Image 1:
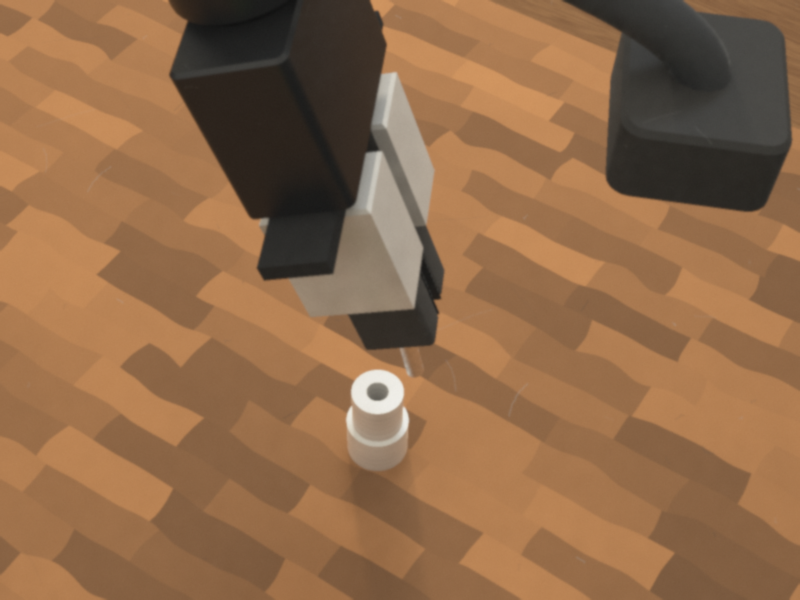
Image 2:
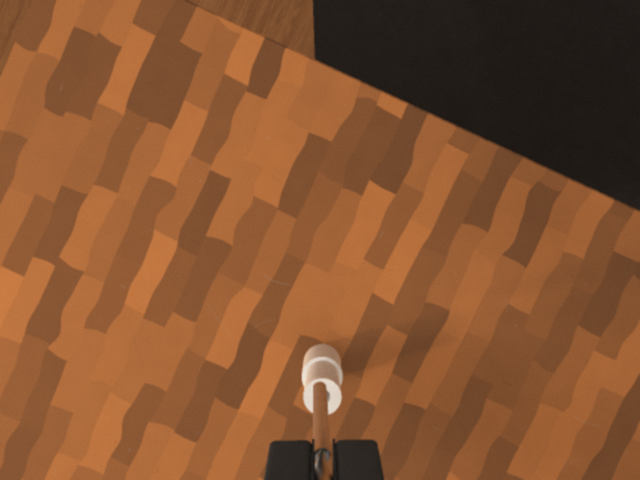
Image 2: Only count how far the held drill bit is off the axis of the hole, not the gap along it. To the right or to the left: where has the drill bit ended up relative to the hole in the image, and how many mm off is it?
To the left, 1 mm
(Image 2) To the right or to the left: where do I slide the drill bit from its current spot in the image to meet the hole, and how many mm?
To the right, 1 mm
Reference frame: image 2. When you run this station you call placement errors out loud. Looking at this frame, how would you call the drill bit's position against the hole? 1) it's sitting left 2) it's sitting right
1
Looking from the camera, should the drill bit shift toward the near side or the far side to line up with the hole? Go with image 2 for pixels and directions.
Far side
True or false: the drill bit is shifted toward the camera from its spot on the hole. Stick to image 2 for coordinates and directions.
True
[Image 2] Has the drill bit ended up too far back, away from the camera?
No
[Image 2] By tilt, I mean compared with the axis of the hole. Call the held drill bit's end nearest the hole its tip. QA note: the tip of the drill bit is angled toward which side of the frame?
Left
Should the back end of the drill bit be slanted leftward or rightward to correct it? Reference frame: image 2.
It should be slanted leftward.
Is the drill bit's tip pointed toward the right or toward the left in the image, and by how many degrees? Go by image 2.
Toward the left, 2°
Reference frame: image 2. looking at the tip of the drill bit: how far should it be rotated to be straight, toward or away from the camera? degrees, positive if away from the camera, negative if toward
+10°
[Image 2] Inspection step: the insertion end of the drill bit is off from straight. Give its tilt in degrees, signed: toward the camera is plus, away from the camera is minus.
10°
